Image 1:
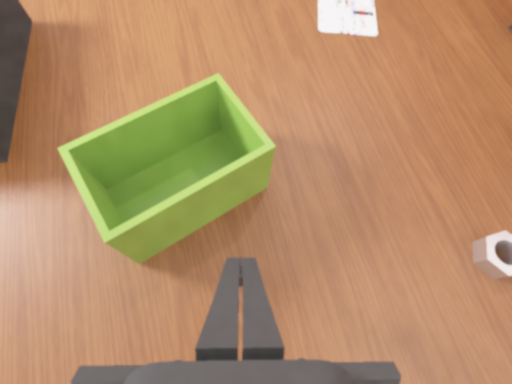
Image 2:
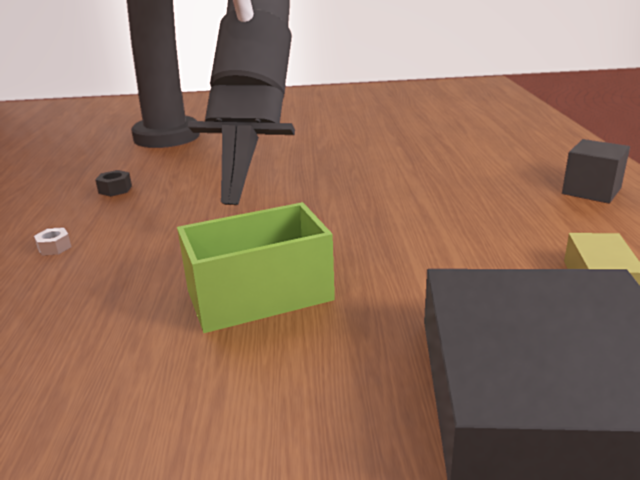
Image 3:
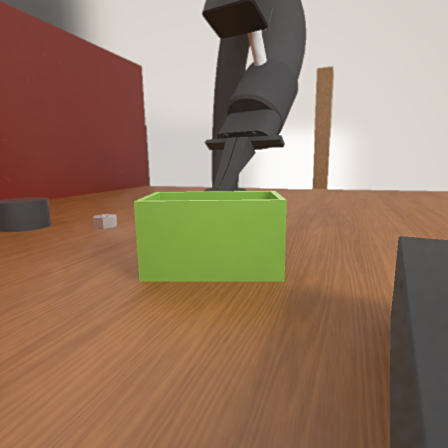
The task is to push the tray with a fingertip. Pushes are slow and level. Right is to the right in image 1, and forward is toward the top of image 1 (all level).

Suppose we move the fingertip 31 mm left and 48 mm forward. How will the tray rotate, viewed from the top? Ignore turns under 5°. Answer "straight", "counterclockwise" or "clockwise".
straight

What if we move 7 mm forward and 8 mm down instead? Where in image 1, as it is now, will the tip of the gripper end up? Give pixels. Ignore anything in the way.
[241, 249]

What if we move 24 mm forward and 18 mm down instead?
[241, 225]

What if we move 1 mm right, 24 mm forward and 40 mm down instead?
[243, 234]
